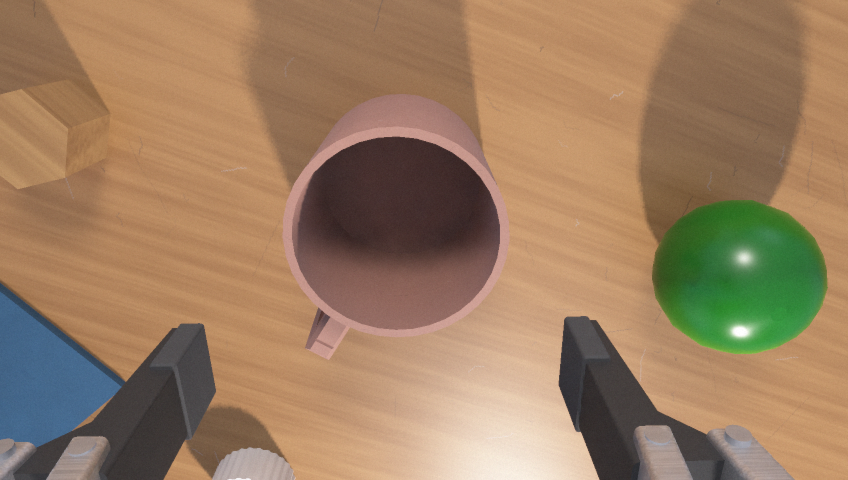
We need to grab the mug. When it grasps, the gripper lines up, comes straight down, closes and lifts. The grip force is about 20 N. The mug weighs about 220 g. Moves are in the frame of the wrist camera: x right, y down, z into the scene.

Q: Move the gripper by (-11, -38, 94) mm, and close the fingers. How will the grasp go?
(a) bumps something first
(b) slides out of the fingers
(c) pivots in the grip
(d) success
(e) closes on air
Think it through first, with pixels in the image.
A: Open fingertips: (265, 226) and (482, 222)
Their height above the table: 50 mm
Way in: a finger hits the mug at (491, 273).
Answer: a

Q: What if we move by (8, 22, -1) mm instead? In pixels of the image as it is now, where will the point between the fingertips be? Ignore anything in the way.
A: (417, 438)

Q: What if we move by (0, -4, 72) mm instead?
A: (398, 307)

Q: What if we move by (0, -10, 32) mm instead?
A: (392, 303)

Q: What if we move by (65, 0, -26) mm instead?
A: (670, 379)
